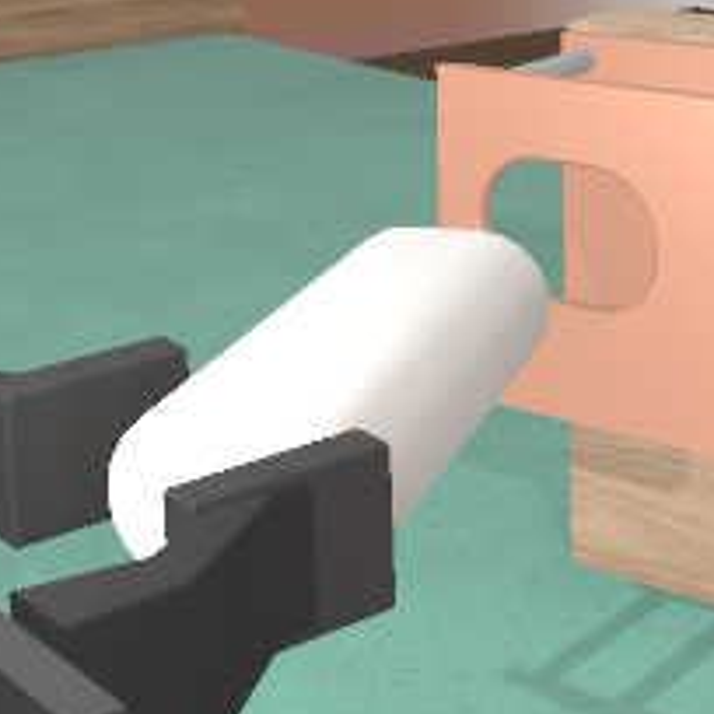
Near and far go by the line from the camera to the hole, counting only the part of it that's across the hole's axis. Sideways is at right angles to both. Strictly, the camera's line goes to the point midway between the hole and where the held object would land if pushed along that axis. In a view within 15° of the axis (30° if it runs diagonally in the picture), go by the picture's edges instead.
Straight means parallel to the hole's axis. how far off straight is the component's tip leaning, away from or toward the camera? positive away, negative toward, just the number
+20°
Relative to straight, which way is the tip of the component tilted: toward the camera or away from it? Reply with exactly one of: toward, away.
away
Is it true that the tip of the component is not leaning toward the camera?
Yes
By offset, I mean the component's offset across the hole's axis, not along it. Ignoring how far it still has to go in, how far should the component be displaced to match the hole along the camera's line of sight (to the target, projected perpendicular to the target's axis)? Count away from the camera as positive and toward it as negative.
-9 mm
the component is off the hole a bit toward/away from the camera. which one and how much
away, 9 mm
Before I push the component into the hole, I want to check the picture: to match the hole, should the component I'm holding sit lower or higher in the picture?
higher
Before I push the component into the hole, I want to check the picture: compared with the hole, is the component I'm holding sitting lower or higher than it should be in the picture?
lower
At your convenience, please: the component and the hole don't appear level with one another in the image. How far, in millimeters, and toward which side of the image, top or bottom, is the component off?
Toward the bottom, 3 mm
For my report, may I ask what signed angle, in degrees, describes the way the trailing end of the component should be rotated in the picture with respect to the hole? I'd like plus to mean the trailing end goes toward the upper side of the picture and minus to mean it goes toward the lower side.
+8°
